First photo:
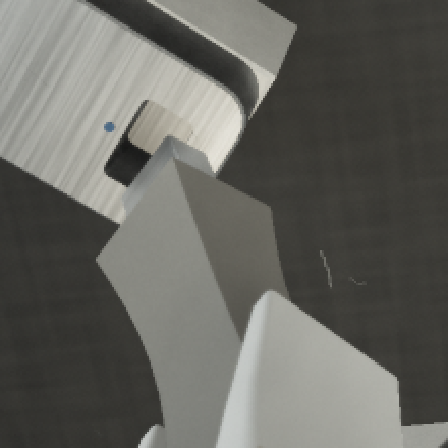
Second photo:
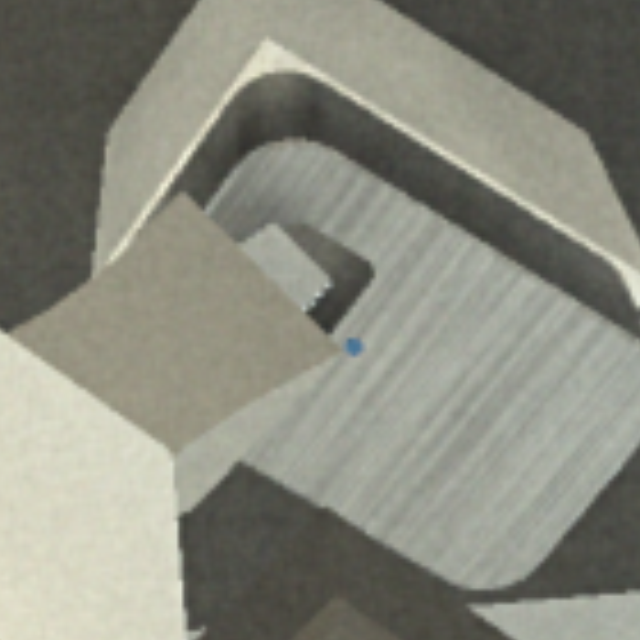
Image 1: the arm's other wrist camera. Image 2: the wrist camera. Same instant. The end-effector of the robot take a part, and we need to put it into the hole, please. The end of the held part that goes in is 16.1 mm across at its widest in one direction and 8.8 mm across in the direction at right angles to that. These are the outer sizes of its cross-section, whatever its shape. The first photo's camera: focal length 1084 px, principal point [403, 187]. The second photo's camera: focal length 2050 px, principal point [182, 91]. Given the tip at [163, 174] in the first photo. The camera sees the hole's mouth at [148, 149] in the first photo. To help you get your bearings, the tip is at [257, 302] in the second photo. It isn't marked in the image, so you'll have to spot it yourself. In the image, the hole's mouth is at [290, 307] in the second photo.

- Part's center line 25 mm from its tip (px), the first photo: [190, 246]
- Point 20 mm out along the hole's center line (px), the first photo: [123, 185]
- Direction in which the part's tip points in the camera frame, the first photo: [-0.36, -0.50, 0.79]
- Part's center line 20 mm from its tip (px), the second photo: [188, 350]
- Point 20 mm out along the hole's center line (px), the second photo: [298, 398]
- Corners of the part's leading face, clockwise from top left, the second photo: [274, 223], [332, 281], [240, 378], [184, 322]
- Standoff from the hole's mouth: 5.3 mm
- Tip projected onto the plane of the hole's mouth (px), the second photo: [255, 279]
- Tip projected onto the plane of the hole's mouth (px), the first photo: [168, 165]
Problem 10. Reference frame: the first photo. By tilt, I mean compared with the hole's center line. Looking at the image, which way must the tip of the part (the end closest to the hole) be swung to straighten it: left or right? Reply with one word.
right
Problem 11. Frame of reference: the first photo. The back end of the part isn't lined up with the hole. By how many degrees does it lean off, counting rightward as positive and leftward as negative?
+21°
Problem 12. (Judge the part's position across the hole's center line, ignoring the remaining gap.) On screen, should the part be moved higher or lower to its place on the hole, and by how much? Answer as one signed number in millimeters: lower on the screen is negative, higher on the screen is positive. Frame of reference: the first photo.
+3.3 mm
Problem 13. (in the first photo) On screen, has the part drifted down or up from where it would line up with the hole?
Down
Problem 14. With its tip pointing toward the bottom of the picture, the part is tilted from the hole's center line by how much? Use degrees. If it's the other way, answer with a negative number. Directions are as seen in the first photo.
-11
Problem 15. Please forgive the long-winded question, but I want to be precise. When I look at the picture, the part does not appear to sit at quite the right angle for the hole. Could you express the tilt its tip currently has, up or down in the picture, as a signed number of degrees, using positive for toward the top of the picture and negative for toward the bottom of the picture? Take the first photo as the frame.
+11°
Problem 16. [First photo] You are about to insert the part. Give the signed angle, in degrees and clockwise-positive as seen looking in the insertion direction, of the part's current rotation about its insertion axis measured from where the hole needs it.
+6°
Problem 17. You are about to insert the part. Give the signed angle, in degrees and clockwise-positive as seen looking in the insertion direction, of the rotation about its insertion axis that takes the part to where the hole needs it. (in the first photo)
-6°
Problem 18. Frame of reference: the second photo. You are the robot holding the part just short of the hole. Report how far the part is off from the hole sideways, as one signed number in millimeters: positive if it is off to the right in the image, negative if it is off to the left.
-3.4 mm
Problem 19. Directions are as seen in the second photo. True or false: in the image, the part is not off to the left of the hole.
False
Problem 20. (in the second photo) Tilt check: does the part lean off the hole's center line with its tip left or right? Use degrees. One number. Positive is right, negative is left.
20
